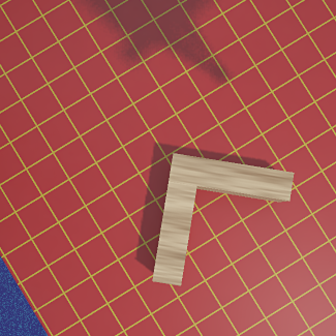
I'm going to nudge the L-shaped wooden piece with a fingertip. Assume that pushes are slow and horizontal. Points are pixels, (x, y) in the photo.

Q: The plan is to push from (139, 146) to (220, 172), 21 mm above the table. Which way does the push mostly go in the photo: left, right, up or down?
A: right

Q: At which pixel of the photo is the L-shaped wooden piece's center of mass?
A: (204, 202)

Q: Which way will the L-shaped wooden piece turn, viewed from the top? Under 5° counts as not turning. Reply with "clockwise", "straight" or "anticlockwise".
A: clockwise
